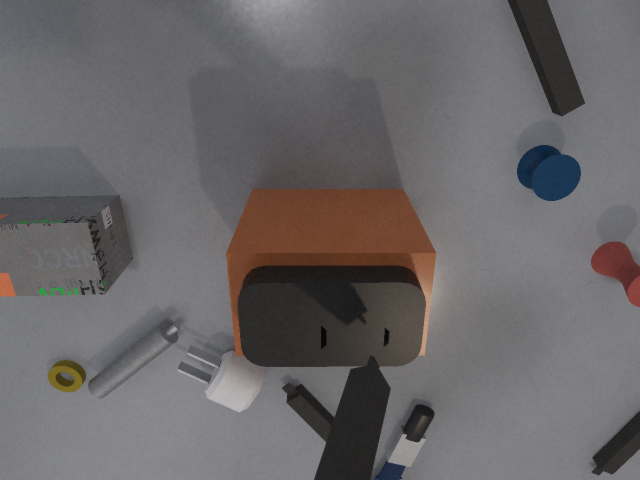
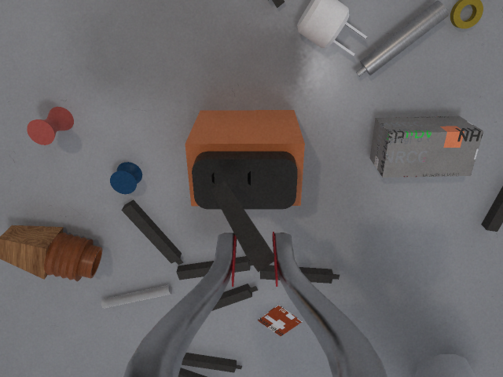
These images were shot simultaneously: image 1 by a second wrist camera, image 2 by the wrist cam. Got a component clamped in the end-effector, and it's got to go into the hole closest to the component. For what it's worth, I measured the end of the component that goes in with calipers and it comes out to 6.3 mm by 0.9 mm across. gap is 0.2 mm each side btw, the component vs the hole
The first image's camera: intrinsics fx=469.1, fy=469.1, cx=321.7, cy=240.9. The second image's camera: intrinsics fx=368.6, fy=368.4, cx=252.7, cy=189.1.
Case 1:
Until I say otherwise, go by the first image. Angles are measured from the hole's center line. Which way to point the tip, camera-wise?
Away from the camera.
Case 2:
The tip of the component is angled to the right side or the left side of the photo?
It is angled to the right side.
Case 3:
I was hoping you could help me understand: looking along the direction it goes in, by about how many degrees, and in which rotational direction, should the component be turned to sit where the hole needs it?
28° clockwise
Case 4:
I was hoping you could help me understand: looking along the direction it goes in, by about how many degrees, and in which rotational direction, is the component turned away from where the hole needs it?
28° counterclockwise
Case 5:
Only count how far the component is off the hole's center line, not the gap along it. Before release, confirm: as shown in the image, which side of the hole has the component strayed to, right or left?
Left
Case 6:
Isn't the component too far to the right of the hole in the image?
No
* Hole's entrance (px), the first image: (386, 337)
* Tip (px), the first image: (375, 361)
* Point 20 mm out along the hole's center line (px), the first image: (395, 377)
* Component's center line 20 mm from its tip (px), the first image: (361, 411)
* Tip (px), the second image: (219, 187)
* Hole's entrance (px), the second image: (212, 178)
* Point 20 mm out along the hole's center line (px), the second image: (209, 195)
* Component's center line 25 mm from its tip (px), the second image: (230, 204)
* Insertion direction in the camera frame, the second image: [0.01, -0.48, 0.88]
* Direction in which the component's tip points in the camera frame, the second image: [-0.29, -0.35, 0.89]
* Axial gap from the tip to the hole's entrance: 12.1 mm
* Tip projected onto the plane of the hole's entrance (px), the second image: (221, 178)
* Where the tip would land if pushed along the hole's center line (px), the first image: (371, 338)
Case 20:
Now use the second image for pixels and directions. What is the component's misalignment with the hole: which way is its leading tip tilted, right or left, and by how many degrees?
Left, 15 degrees
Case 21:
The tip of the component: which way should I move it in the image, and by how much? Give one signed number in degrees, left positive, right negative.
-15°
